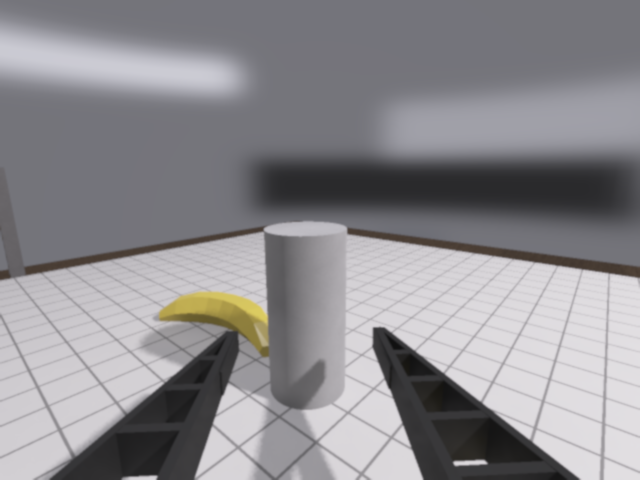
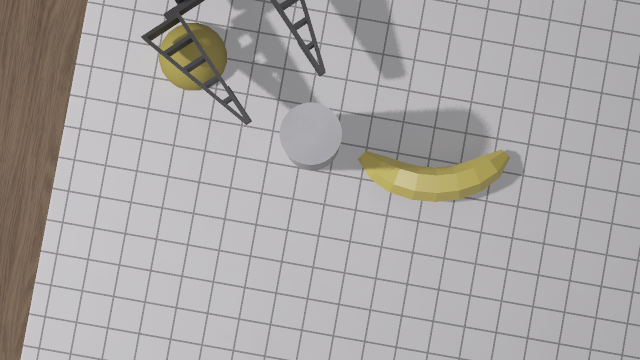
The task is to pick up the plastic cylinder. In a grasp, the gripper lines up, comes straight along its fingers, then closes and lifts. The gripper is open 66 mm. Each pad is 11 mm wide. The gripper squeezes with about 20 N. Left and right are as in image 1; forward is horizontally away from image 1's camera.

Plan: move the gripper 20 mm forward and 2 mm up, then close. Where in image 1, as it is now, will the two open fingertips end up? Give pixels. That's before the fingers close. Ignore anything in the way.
[247, 318] and [367, 315]

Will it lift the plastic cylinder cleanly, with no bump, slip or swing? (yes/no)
no

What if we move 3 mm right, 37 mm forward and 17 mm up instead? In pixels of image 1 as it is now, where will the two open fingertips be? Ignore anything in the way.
[256, 281] and [367, 279]

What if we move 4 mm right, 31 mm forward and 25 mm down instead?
[260, 352] and [370, 348]

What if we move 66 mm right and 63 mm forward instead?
[358, 293] and [454, 291]

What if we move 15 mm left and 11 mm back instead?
[200, 353] and [344, 349]

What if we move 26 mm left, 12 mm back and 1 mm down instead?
[176, 357] and [320, 352]

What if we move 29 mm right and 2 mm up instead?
[297, 337] and [430, 333]

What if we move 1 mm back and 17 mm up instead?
[236, 309] and [373, 305]

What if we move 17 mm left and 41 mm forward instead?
[226, 307] and [334, 304]
